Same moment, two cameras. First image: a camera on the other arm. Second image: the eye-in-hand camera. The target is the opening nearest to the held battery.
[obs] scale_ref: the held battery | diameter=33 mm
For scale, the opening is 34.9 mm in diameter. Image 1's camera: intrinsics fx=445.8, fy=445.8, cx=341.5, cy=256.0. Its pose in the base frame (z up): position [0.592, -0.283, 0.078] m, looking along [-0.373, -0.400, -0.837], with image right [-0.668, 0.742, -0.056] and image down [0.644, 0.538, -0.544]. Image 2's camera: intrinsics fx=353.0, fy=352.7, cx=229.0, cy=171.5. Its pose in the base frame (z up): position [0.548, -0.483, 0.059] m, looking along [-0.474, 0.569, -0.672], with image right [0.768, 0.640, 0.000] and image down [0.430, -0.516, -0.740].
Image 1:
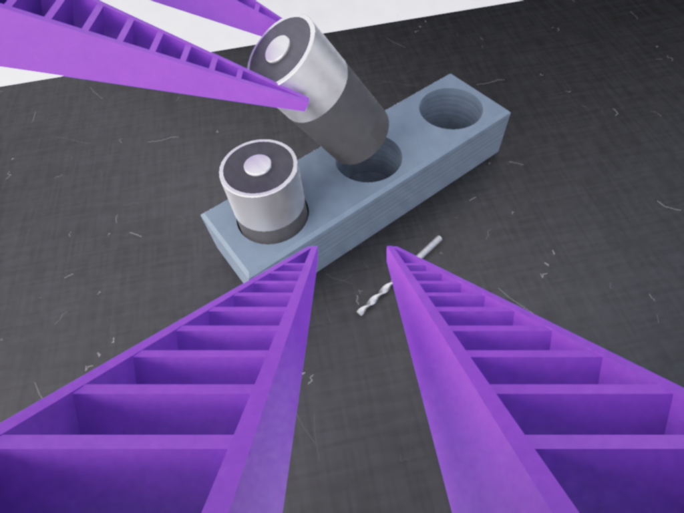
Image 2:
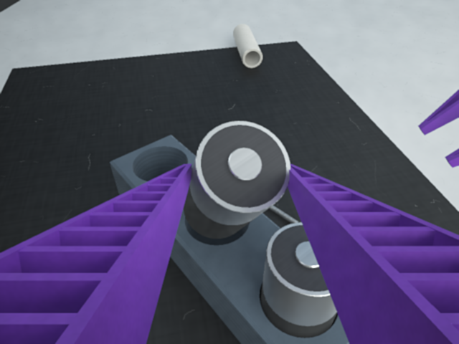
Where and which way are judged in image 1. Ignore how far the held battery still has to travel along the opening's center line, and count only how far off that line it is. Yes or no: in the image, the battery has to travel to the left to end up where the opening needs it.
No

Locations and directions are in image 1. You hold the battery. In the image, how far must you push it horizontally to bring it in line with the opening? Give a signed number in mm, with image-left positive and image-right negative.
-4.4 mm

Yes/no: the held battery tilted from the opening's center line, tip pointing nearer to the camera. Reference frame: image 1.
no

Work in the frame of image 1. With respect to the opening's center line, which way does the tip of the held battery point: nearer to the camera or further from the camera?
further

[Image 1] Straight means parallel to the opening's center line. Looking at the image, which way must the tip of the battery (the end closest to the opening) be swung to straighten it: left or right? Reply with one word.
left
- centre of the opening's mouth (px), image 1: (368, 157)
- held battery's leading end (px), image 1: (359, 134)
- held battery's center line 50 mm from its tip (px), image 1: (296, 68)
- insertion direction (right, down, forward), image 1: [0.06, 0.54, 0.84]
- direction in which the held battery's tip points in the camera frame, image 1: [0.53, 0.31, 0.79]
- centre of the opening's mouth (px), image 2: (217, 218)
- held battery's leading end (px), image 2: (216, 205)
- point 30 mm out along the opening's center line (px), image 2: (215, 177)
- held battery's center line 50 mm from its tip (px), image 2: (237, 174)
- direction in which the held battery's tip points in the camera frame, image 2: [-0.19, 0.32, 0.93]
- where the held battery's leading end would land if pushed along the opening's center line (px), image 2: (217, 225)
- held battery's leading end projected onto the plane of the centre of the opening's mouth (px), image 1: (359, 157)

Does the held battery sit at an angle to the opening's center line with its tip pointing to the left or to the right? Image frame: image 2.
left

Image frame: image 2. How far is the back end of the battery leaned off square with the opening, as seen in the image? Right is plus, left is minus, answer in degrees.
9.5°
